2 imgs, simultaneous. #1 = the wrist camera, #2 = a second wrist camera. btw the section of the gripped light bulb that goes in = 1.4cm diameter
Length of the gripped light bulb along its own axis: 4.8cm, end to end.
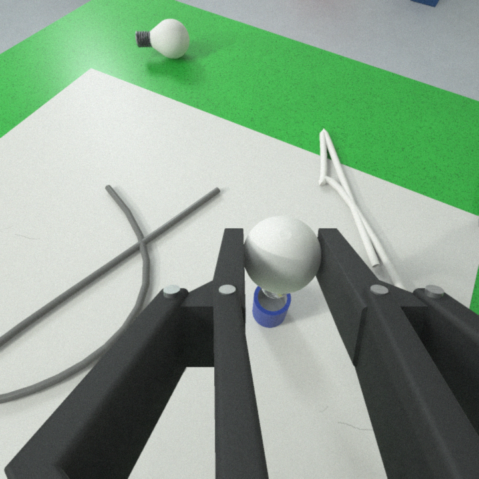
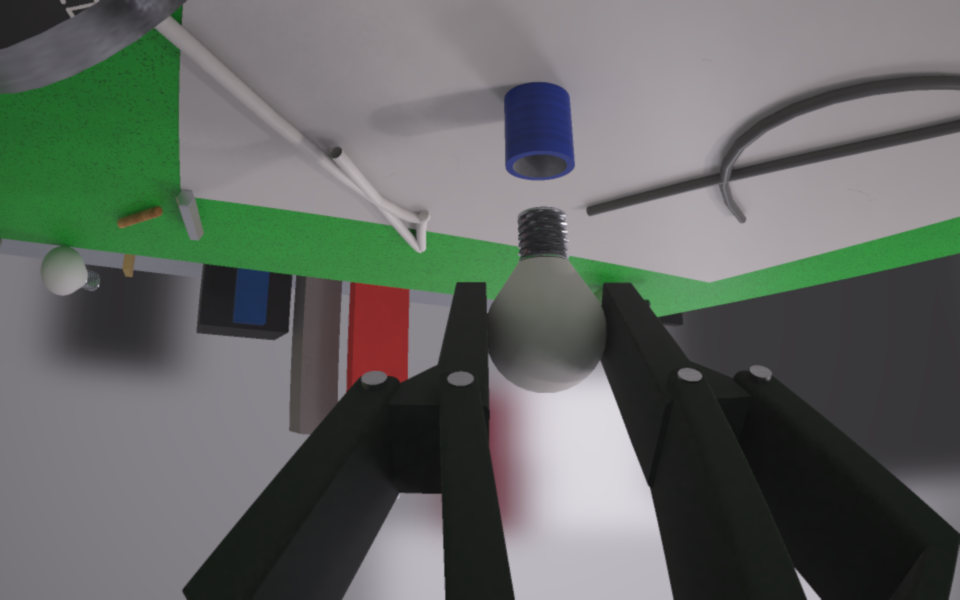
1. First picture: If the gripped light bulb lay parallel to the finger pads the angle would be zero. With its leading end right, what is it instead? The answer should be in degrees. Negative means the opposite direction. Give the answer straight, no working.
0
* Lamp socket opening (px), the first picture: (272, 297)
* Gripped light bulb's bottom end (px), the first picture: (274, 285)
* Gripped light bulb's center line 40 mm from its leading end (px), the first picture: (283, 245)
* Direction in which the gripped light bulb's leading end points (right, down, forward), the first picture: [0.01, 0.51, 0.86]
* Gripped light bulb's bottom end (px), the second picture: (541, 214)
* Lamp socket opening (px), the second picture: (540, 166)
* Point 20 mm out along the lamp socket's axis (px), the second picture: (542, 232)
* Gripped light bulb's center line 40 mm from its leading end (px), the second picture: (546, 360)
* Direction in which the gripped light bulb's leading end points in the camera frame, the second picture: [-0.01, -0.98, 0.19]
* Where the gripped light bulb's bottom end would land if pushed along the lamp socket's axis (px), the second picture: (540, 166)
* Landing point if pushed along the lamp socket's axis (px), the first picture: (272, 296)
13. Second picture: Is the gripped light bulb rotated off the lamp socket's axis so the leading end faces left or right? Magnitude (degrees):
0 degrees
